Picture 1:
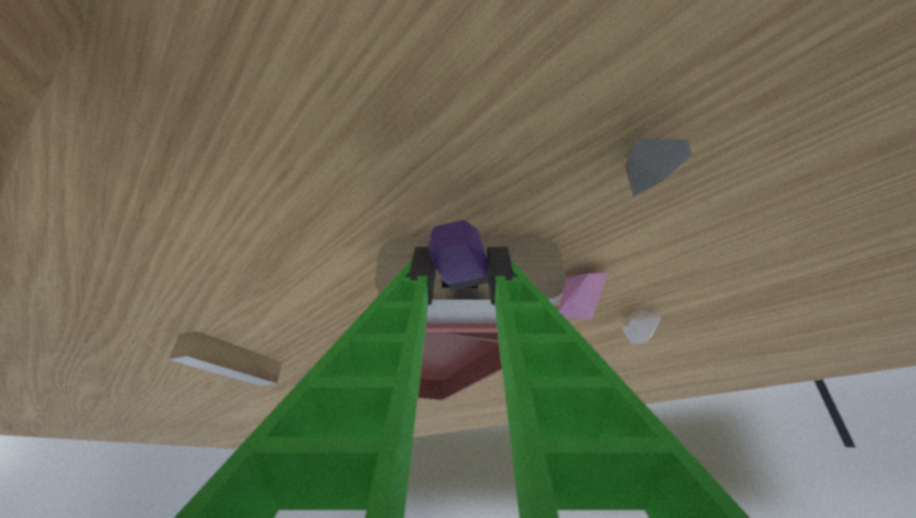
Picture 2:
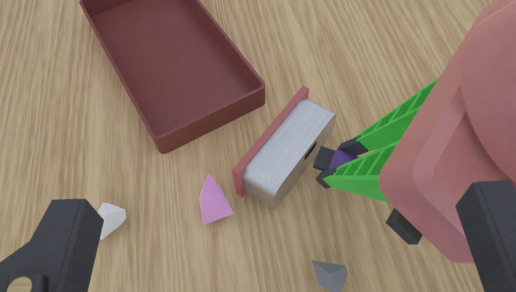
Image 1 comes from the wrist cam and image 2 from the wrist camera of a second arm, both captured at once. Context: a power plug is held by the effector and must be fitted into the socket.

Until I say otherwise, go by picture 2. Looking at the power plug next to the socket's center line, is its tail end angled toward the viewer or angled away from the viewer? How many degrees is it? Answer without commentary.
Away, 3 deg
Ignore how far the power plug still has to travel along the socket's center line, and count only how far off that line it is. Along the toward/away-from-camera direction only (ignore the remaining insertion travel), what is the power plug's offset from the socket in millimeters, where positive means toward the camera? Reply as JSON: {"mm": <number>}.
{"mm": 4}
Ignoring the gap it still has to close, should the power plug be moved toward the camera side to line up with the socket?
No
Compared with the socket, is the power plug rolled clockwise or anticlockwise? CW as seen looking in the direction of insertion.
Anticlockwise
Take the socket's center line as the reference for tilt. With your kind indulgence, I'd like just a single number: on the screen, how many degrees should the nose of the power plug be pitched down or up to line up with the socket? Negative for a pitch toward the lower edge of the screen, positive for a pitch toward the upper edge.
+11°
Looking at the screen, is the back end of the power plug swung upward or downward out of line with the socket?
upward
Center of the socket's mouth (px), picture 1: (459, 280)
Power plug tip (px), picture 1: (468, 279)
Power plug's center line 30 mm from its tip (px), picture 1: (452, 239)
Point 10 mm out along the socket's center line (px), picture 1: (459, 268)
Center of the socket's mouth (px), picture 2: (310, 151)
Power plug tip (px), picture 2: (316, 157)
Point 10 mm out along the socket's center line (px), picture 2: (323, 158)
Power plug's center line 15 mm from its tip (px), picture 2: (338, 165)
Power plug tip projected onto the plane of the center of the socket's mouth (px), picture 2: (308, 152)
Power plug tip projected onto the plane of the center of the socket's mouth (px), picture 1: (468, 287)
